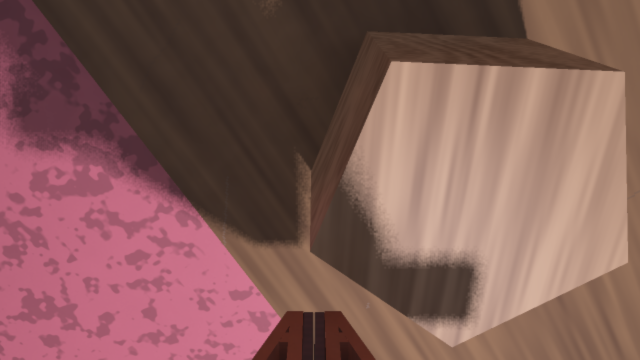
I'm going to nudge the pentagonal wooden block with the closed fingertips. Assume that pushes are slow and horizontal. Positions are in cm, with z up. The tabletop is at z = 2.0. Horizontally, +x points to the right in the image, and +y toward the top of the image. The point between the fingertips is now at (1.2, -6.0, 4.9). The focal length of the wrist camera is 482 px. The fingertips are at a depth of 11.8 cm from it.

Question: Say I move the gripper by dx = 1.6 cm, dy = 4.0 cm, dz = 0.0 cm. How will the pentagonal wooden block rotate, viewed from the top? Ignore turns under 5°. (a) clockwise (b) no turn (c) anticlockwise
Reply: a

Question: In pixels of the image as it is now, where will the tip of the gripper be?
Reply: (388, 188)

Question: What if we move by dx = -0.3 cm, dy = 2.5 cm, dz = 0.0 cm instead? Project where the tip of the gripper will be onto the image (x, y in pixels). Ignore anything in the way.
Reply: (299, 247)

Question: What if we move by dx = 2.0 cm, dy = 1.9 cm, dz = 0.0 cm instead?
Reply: (399, 270)
